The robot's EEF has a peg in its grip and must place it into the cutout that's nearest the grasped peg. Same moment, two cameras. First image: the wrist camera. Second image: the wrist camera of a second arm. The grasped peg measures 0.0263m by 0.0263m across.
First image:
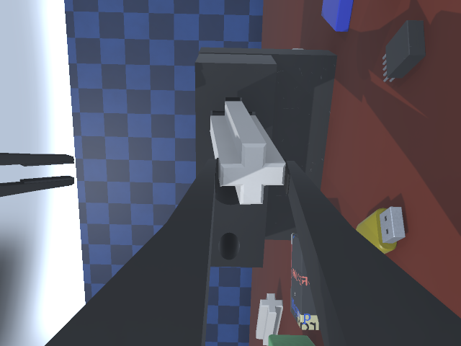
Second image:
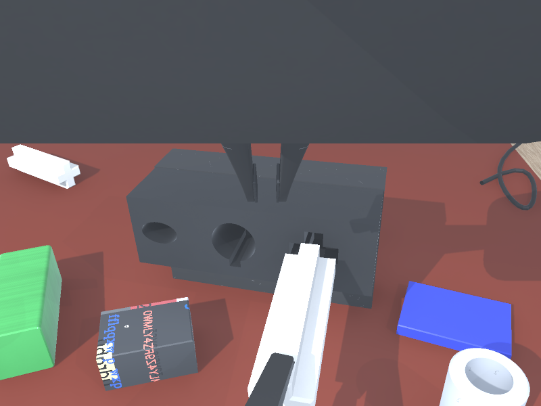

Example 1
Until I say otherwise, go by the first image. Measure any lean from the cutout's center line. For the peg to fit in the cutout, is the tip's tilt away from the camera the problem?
Yes
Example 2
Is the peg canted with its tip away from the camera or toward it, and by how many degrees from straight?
Tip away from the camera, 2°
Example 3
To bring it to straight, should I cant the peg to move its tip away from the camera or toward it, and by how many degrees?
Tip toward the camera, 2°
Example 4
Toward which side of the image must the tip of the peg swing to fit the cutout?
Right
